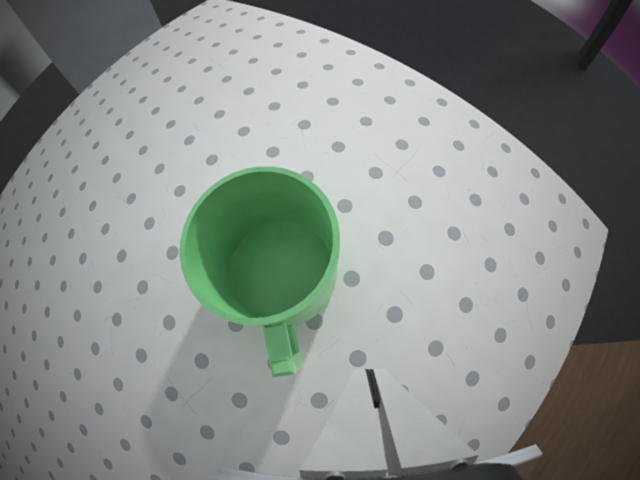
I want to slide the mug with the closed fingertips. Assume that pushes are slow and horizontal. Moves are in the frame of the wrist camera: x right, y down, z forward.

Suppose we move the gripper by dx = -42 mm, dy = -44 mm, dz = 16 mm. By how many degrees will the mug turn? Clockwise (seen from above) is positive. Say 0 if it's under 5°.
0
